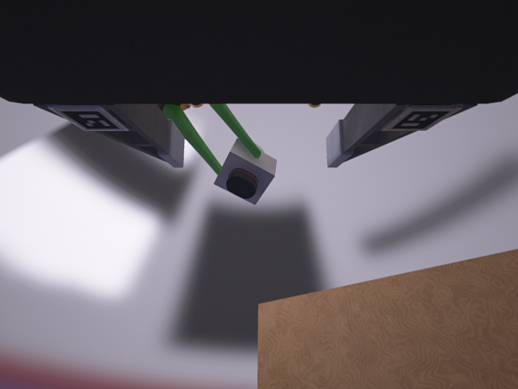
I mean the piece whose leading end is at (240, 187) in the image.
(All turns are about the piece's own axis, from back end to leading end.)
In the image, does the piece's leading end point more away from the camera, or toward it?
toward
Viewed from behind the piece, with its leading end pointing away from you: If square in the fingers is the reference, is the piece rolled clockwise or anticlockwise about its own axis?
clockwise
